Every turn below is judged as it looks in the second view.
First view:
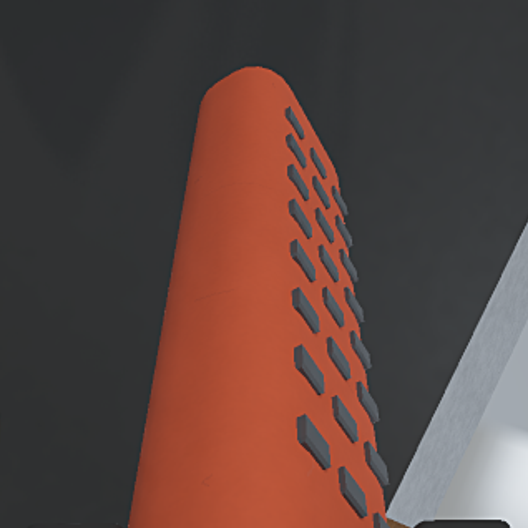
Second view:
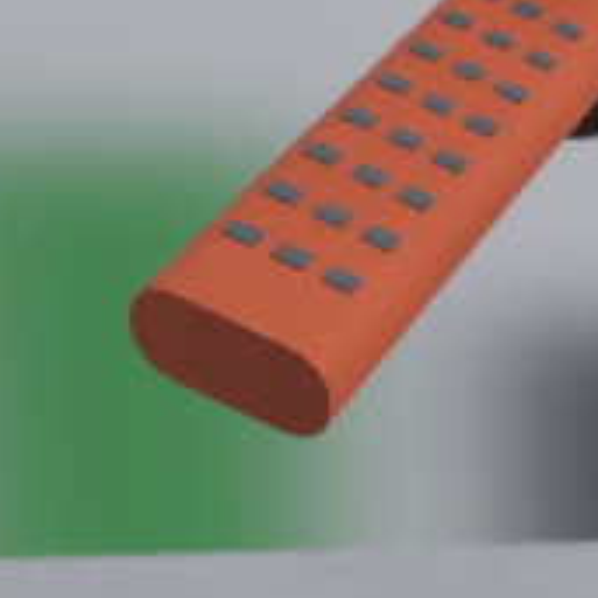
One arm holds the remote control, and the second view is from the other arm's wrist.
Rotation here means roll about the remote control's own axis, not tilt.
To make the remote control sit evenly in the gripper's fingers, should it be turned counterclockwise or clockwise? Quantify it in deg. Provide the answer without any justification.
Counterclockwise, 30 degrees

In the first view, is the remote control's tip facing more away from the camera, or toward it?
Away
